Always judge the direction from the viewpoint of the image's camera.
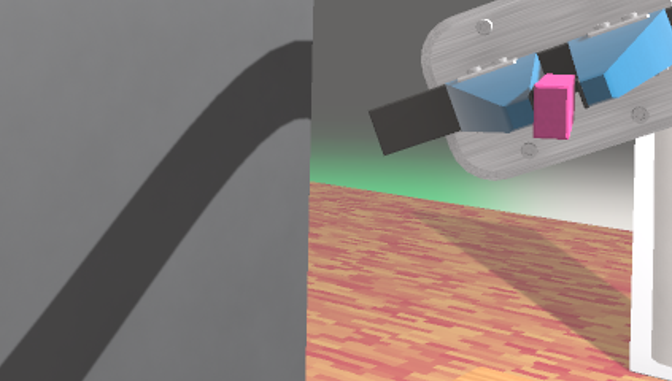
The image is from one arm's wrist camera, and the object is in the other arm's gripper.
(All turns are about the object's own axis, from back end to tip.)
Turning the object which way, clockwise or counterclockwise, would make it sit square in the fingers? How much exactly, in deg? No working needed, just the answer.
21° counterclockwise

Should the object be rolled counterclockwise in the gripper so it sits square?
Yes
